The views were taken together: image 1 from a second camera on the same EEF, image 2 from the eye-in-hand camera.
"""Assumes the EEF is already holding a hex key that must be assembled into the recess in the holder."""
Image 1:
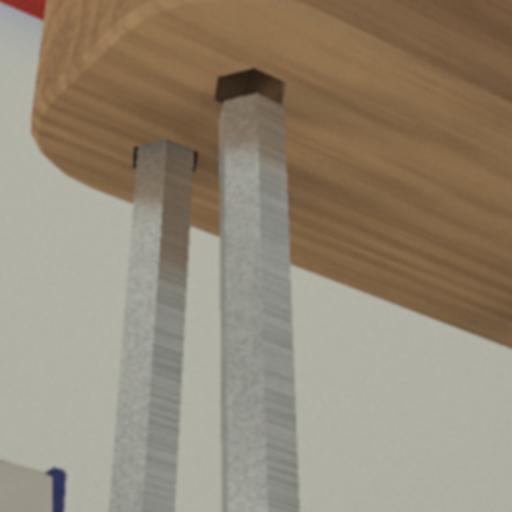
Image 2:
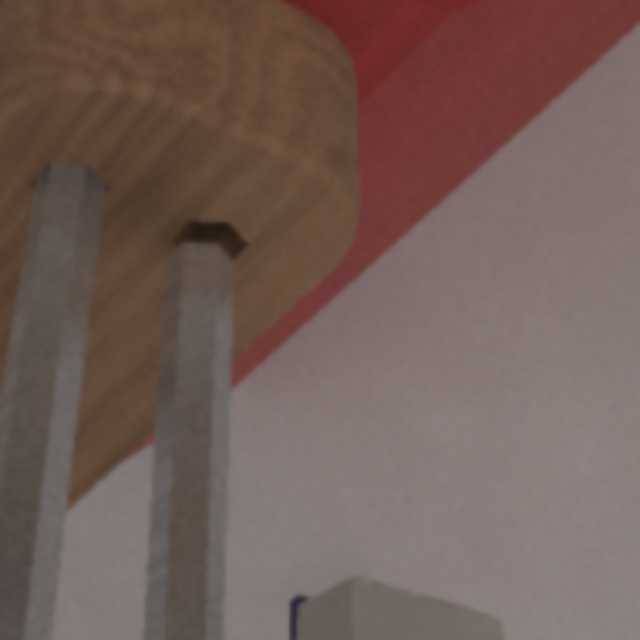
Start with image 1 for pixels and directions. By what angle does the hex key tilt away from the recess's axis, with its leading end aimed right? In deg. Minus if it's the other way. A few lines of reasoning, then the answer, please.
Leading end at (251, 110)
30 mm back along its center line: (258, 433)
If it were straight, that would be at (242, 435)
The difference has a component of 15.9 px right
At about 13.34 px/mm, that's 15.9 / 13.34 = 1.2 mm
Its back end leans asin(1.2 / 30) = 2° that way, so its leading end points left
Answer: -2

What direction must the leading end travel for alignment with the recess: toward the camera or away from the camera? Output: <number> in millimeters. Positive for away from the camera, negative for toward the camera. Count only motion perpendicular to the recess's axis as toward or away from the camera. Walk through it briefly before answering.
Image 1: leading end at (251, 110), recess at (250, 91)
Image 2: leading end at (199, 258), recess at (209, 243)
Let g be the gap along the axis, d the offset away from image 1's camera, and s the offset to the right in image 1
s ≈ 0.2 mm
In image 1 it looks 1.7 mm out along the axis: 0.81 g + 0.59 d = 1.7
In image 2 it looks -0.7 mm across the axis (right is positive): -0.99 d + 0.13 s = -0.7
Solving: g = 1.6 mm, d = 0.7 mm
Answer: -0.7

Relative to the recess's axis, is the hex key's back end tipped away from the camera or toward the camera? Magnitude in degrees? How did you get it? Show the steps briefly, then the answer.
If it were straight, the hex key would be seen about 55° from end-on
It's seen about 54° from end-on
Its back end leans 55 - 54 = 1° toward the camera, so its leading end points away from the camera
Answer: Toward, 1 degree

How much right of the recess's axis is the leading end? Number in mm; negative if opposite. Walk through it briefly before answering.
Leading end at (251, 110), recess at (250, 91)
Gap along the axis ≈ 1.5 mm
Pushed straight in, it lands at (251, 96)
Its miss has a component of 1.8 px right
Scale that way ≈ 11.46 px/mm
Offset = 1.8 / 11.46 = 0.2 mm
Answer: 0.2
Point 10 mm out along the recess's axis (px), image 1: (247, 188)
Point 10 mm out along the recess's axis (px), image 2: (202, 336)
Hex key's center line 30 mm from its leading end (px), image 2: (186, 574)
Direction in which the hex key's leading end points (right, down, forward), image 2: [0.00, -0.81, 0.59]
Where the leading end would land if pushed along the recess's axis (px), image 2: (200, 244)
